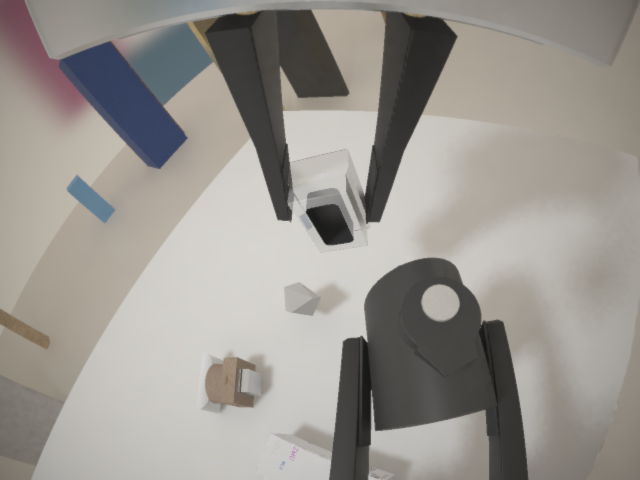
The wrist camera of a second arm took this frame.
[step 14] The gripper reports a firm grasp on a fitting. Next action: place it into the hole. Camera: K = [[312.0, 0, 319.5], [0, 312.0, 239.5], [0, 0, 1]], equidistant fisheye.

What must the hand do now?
Tilt the fitting's rear end 6° to the left, pivoting on its tip. Roll it 14° anticlockwise, as seen from its rear end. Shift the fitting 27.4 mm to the left and 5.5 mm away from the viewer. Then guide it straight in.
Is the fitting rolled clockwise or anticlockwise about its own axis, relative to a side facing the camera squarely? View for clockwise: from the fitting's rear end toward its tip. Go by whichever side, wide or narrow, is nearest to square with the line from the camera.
Clockwise
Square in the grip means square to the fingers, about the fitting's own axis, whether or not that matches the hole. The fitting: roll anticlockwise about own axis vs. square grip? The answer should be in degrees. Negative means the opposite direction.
-14
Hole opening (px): (331, 226)
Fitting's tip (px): (406, 278)
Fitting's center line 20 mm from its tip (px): (417, 332)
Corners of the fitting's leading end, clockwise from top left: (396, 265), (423, 262), (414, 289), (391, 292)
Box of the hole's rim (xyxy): [303, 202, 355, 246]
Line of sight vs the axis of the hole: 53°
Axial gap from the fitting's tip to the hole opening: 27.7 mm
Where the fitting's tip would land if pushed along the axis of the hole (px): (398, 214)
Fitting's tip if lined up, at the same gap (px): (329, 288)
